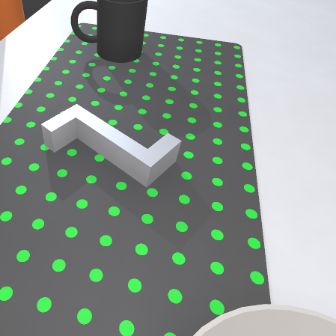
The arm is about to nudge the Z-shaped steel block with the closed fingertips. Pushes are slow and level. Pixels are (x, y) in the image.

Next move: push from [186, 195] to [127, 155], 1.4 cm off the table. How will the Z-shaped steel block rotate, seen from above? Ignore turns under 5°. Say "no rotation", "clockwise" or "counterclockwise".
no rotation
